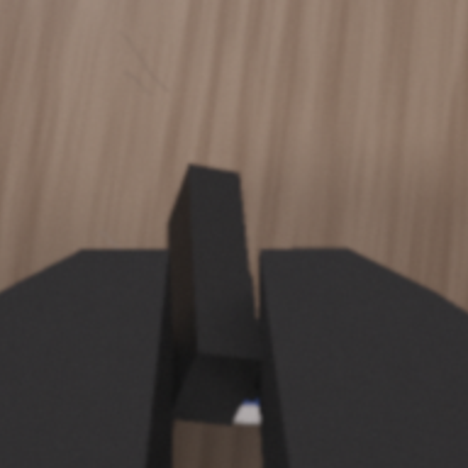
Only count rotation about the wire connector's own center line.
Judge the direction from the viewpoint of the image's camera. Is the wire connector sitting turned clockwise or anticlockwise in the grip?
clockwise
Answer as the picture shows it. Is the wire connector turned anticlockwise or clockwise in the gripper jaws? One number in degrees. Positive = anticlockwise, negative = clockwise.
-16
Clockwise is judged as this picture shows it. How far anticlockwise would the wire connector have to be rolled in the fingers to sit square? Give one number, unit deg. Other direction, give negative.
16
